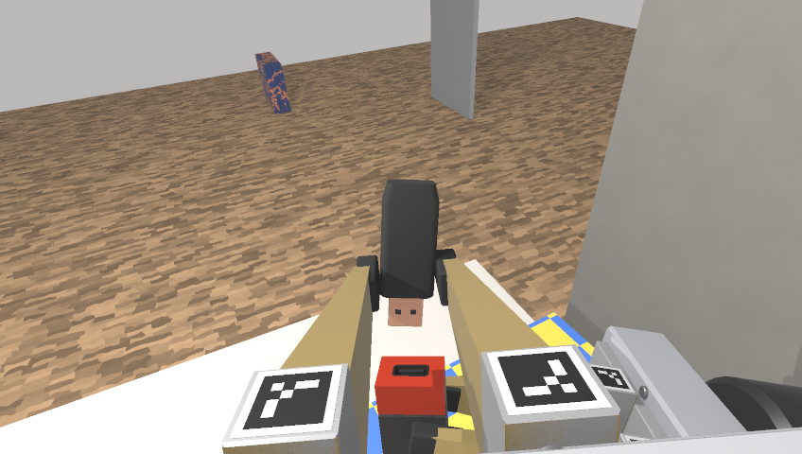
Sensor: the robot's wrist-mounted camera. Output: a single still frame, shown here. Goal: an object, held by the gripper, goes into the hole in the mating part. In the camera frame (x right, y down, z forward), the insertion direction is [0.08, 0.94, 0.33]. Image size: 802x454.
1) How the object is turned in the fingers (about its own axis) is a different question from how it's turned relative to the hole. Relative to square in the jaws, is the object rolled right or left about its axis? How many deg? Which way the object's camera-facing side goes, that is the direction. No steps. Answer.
Right, 1 degree
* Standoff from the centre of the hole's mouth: 2.47 cm
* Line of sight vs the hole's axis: 52 degrees
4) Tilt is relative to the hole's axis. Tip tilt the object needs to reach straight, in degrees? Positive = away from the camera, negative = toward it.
+3°
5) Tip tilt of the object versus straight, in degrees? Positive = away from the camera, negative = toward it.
-3°
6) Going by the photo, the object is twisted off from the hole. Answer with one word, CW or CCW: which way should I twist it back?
CW
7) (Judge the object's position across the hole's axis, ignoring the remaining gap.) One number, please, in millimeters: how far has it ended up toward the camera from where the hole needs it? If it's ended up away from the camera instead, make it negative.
+5.9 mm
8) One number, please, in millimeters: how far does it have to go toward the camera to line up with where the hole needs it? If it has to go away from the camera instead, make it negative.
-5.9 mm
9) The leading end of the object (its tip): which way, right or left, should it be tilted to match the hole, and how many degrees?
Right, 7°
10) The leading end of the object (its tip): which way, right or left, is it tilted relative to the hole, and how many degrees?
Left, 7°
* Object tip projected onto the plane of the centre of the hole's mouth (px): (409, 380)
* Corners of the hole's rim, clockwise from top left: (395, 366), (427, 366), (426, 374), (393, 374)
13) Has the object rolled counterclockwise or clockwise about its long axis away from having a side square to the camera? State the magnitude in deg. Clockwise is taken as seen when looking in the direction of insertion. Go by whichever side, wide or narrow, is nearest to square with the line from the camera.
Counterclockwise, 3 degrees
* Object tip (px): (404, 323)
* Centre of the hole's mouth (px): (410, 370)
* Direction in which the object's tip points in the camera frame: [-0.04, 0.96, 0.27]
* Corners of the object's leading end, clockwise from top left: (387, 320), (421, 320), (421, 327), (387, 326)
